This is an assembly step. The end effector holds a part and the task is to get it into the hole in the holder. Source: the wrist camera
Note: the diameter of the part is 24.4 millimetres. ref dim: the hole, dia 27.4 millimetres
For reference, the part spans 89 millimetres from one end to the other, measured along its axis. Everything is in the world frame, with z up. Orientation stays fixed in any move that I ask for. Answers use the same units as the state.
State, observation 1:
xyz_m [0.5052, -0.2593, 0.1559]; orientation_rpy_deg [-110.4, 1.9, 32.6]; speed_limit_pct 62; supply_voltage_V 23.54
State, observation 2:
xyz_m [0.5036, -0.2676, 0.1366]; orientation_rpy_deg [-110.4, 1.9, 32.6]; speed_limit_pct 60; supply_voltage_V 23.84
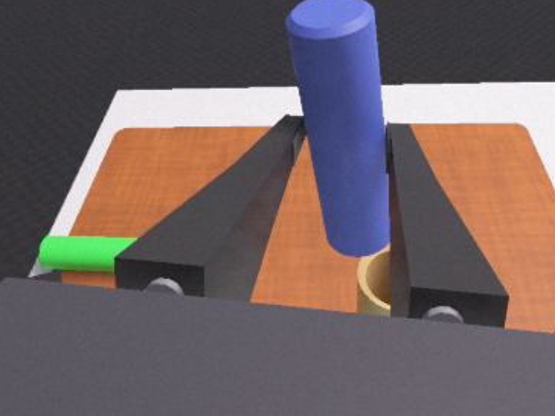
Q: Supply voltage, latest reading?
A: 23.84 V
